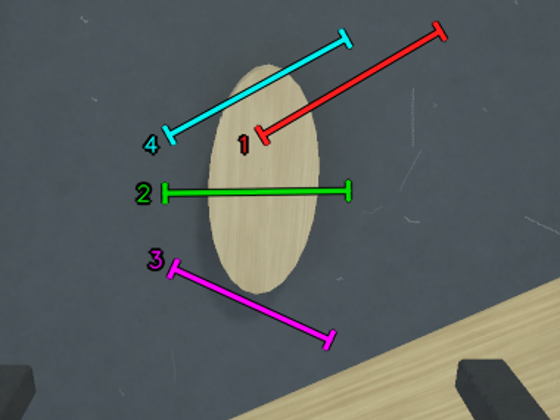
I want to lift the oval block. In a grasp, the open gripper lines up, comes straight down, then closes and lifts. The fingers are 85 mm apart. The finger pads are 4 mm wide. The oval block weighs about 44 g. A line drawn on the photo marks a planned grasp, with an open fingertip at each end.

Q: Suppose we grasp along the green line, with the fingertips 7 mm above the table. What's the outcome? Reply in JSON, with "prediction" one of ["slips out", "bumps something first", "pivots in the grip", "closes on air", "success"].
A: {"prediction": "success"}
